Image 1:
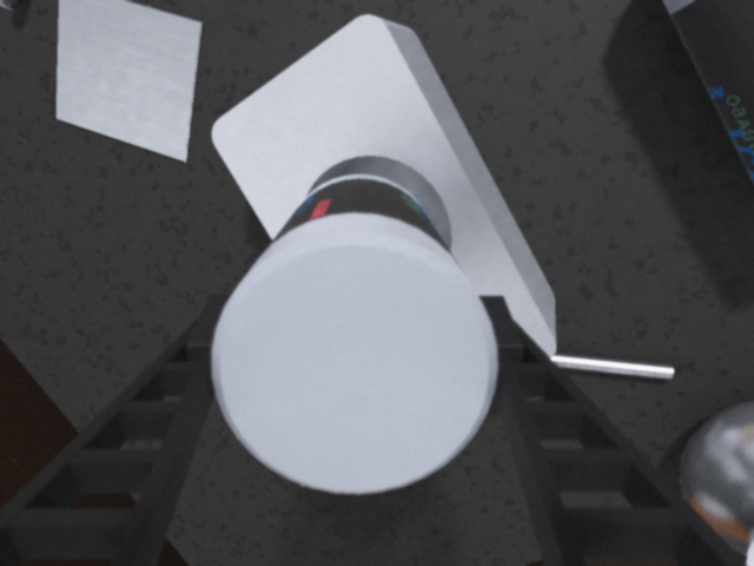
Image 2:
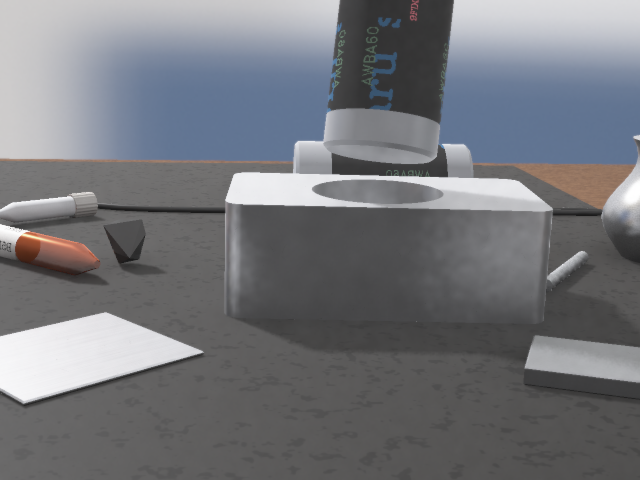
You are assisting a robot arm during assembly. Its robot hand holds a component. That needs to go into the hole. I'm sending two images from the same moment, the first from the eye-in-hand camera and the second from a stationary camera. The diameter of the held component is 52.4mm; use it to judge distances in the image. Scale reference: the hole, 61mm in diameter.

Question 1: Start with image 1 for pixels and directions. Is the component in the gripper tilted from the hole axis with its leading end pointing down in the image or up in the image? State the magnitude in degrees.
4 deg down

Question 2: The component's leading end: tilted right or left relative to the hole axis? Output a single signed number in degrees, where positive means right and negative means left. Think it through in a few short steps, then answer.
Leading end at (360, 248)
50 mm back along its center line: (358, 288)
If it were straight, that would be at (307, 296)
The difference has a component of 49.3 px right
At about 3.43 px/mm, that's 49.3 / 3.43 = 14.4 mm
Its rear end leans asin(14.4 / 50) = 17° that way, so its leading end points left
Final answer: -17
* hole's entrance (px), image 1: (372, 236)
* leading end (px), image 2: (379, 154)
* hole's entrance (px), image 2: (377, 190)
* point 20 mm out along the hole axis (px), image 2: (379, 148)
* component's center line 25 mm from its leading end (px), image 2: (385, 101)
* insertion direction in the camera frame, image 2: [-0.03, 0.97, 0.23]
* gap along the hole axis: 16.8 mm
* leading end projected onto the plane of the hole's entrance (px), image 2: (377, 190)
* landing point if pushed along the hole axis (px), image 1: (373, 236)
